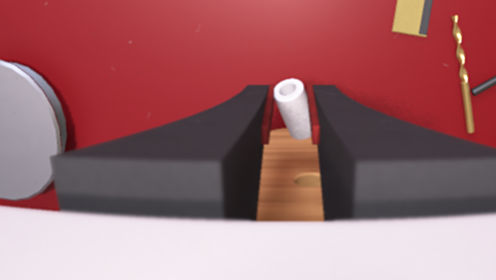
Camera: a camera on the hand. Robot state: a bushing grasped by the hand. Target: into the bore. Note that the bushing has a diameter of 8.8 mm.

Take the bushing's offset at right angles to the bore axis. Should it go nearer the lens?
No

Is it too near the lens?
Yes

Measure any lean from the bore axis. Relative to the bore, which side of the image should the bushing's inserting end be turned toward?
Left

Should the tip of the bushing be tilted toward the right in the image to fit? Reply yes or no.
no

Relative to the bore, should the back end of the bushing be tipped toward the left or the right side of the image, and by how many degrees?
Toward the right side, 15.5 degrees

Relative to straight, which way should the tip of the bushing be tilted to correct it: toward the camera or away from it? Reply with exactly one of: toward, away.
toward

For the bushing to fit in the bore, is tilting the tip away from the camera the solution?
No

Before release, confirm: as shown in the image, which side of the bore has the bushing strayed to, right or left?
Left

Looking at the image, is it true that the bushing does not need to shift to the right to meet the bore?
No

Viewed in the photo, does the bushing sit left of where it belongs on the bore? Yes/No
Yes
